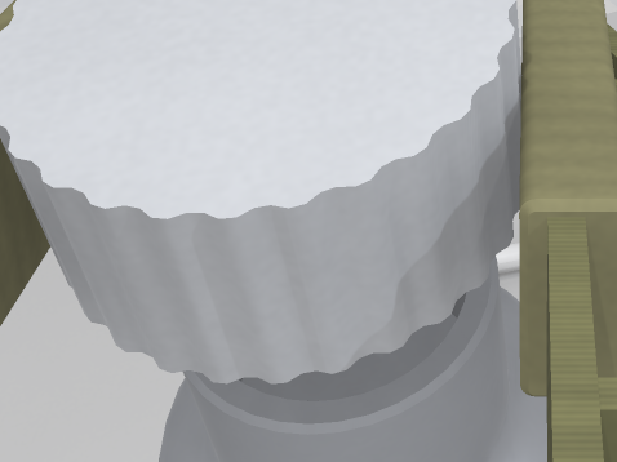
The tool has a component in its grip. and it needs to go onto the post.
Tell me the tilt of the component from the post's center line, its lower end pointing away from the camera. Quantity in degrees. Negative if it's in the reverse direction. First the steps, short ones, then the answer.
If it were straight, the component would be seen about 44° from end-on
It's seen about 44° from end-on
Its upper end leans 44 - 44 = 0°
=> 0
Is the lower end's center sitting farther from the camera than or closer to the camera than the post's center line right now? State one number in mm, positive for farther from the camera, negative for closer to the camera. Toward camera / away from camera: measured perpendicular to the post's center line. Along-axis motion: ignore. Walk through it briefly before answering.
Lower end at [298, 181], post at [335, 281]
Gap along the axis ≈ 12.8 mm
Pushed straight on, it lands at [324, 288]
Its miss has a component of 3.4 px closer to the camera
Scale that way ≈ 9.88 px/mm
Offset = 3.4 / 9.88 = 0.3 mm
=> -0.3
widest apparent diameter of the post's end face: 322 px
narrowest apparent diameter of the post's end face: 249 px
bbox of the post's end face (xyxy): [176, 165, 491, 423]
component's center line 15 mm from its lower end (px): [259, 27]
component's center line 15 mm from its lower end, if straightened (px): [259, 27]
